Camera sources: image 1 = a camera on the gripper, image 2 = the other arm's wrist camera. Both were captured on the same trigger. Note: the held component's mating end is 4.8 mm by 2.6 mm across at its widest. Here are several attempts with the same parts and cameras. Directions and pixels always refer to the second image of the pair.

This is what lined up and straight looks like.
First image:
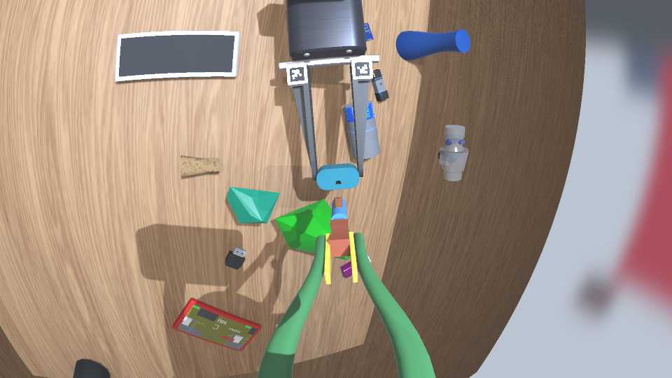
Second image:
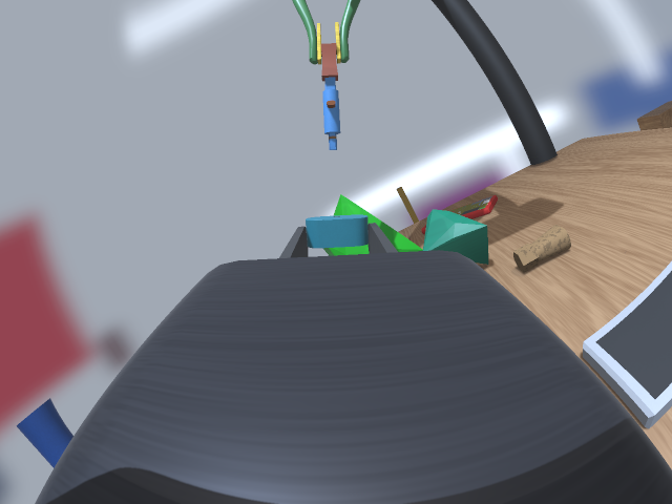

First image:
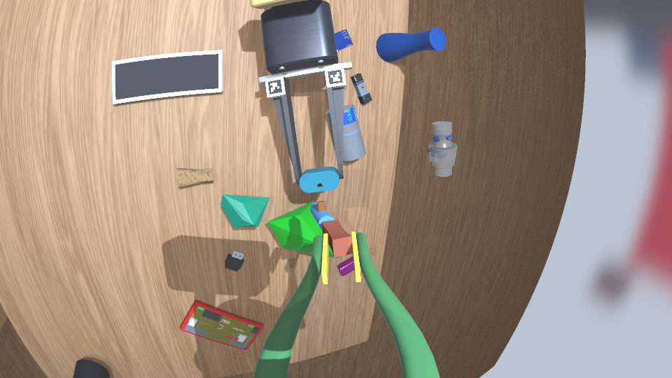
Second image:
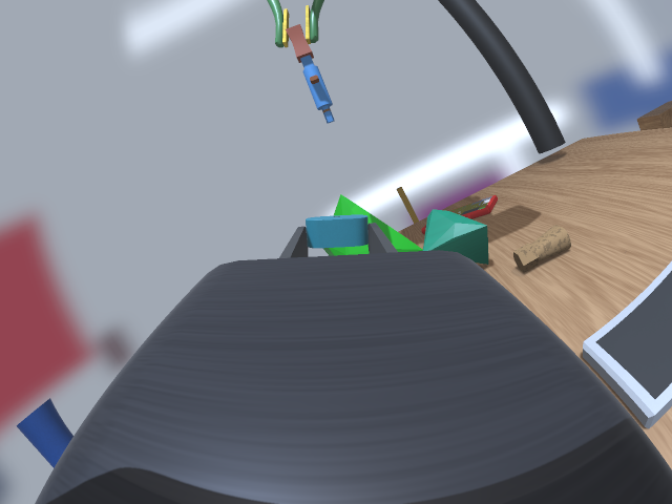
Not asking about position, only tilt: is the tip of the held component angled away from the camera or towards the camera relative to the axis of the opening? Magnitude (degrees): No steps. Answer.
Away, 1°

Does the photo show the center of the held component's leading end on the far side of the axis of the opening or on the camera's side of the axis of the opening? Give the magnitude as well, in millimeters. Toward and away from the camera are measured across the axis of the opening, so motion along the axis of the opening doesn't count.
Camera's side, 3.0 mm

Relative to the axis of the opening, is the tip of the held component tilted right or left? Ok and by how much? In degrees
Right, 17°
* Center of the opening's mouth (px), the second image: (336, 216)

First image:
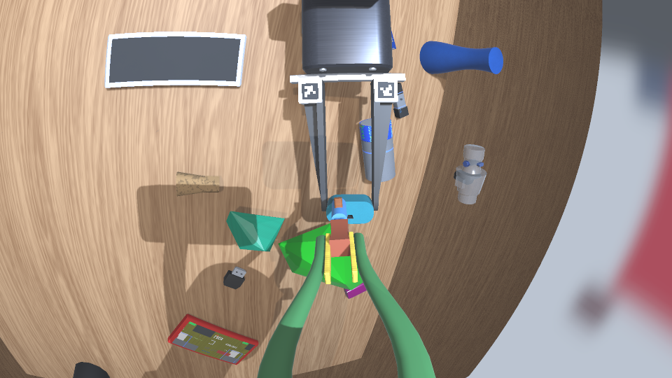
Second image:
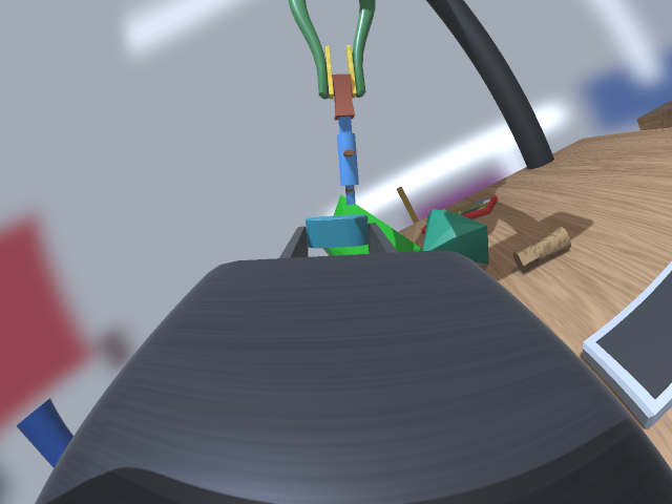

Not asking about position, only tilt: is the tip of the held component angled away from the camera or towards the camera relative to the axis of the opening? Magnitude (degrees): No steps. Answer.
Away, 1°

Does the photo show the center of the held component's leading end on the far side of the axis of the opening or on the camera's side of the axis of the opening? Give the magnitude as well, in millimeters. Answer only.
Camera's side, 18.0 mm

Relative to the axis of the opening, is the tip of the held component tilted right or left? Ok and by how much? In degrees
Right, 2°
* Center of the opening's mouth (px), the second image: (336, 216)

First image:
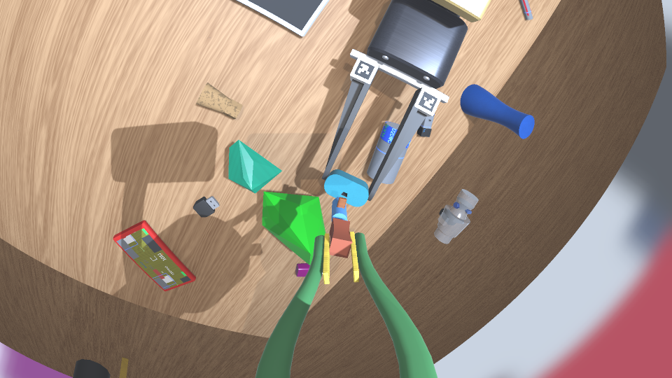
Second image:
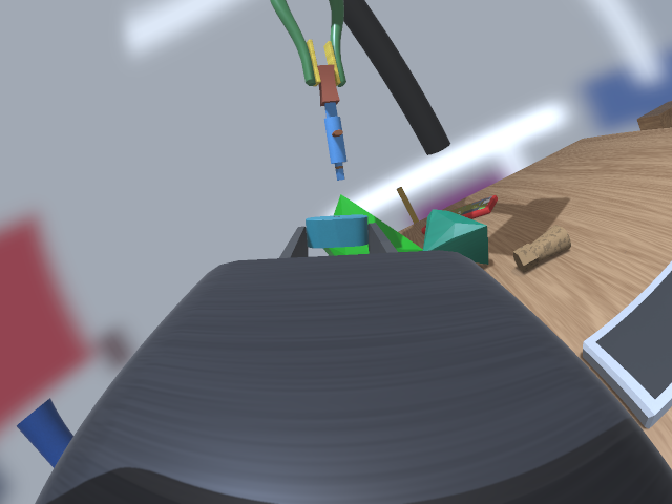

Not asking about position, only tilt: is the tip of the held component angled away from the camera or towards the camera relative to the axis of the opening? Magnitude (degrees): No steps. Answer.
Away, 3°

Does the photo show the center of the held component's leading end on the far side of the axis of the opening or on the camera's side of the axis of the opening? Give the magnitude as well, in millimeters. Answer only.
Camera's side, 2.6 mm

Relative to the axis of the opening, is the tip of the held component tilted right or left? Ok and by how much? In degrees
Right, 6°
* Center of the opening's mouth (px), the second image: (336, 216)

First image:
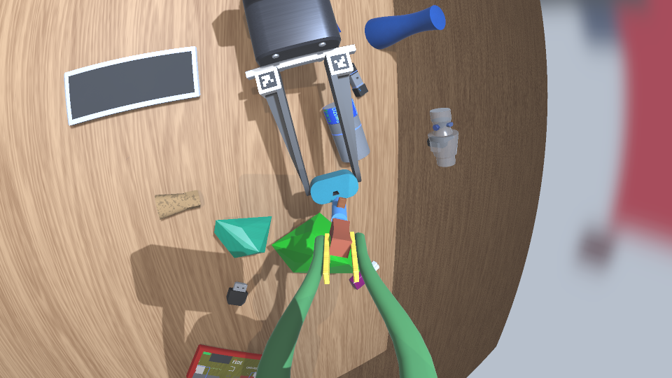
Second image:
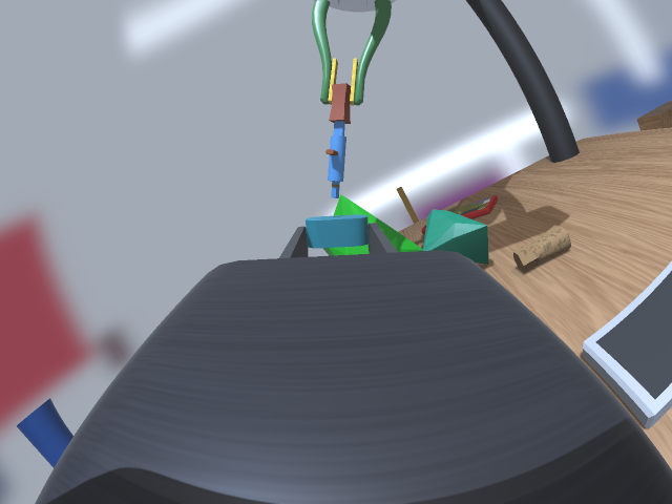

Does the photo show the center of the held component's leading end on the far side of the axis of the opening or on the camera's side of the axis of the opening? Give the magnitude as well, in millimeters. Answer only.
Far side, 0.9 mm

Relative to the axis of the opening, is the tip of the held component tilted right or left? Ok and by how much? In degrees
Left, 7°
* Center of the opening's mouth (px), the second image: (336, 216)
